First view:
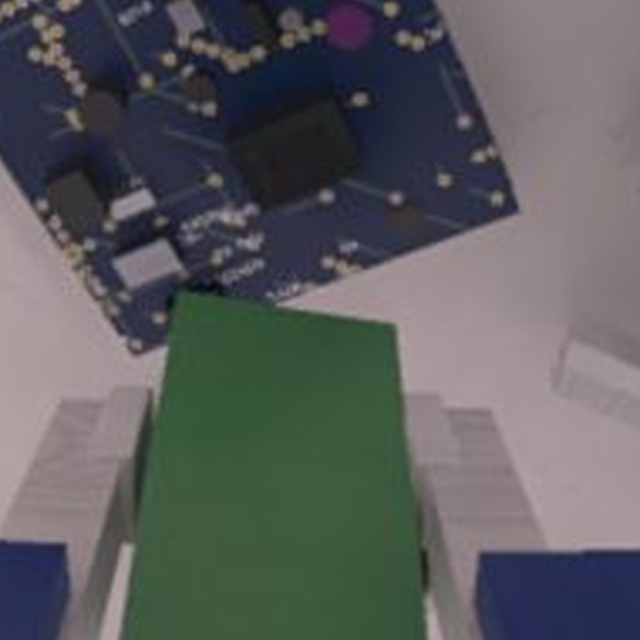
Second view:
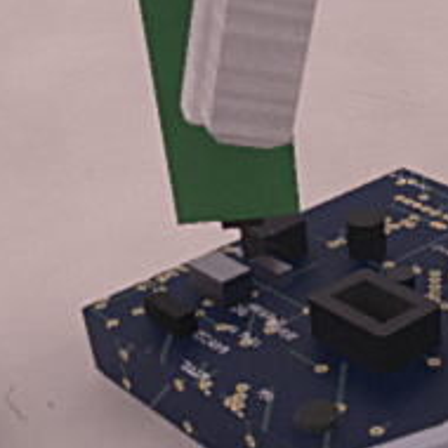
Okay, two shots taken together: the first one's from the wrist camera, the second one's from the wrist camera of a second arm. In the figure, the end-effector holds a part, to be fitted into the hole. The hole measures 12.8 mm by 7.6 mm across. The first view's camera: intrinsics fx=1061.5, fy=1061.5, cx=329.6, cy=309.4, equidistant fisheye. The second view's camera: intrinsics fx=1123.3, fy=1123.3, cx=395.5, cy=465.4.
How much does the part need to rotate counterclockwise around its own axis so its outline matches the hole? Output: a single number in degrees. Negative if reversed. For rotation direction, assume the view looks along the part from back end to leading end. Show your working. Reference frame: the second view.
Across its leading end, its midline runs from [222, 213] to [260, 209]
Matched to the hole, that would run from [226, 217] to [256, 205]
So it's rolled about 35° clockwise
Answer: 35
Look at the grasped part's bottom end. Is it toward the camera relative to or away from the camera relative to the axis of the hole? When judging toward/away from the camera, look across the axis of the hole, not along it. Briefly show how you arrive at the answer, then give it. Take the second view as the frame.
The second view: leading end at [241, 211], hole at [373, 300]
The first view: leading end at [279, 328], hole at [295, 157]
Let g be the gap along the axis, d the offset away from the second view's camera, and s the offset to the right in the second view
s ≈ -18.8 mm
In the second view it looks 14.4 mm out along the axis: 0.86 g + 0.5 d + 0.03 s = 14.4
In the first view it looks -0.8 mm across the axis (right is positive): -0.99 d + 0.15 s = -0.8
Solving: g = 18.6 mm, d = -2.0 mm
Answer: Toward
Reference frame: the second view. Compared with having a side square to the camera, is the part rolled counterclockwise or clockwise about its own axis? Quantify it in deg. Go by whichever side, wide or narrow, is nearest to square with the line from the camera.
Clockwise, 2°
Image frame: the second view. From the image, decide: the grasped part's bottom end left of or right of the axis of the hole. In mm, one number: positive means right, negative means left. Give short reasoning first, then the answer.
Leading end at [241, 211], hole at [373, 300]
Gap along the axis ≈ 18.4 mm
Pushed straight in, it lands at [257, 318]
Its miss has a component of 117.7 px left
Scale that way ≈ 6.26 px/mm
Offset = 117.7 / 6.26 = 18.8 mm
Answer: -18.8
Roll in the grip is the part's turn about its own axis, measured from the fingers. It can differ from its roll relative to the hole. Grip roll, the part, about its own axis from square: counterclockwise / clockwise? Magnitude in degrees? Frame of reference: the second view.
Clockwise, 8°
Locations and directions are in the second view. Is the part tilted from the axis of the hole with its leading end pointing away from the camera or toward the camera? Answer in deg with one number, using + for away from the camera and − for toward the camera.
1
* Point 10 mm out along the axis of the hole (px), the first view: [293, 189]
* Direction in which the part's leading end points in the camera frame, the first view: [-0.01, -0.57, 0.82]
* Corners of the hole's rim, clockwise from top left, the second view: [329, 296], [364, 279], [417, 305], [383, 324]
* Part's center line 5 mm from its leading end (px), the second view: [237, 179]
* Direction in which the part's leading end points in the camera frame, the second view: [0.04, 0.77, 0.63]
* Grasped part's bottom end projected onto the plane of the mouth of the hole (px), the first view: [283, 260]
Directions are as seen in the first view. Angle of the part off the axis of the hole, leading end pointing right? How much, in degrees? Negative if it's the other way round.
-1
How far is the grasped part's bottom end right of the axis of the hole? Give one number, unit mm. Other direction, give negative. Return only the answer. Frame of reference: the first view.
-0.7
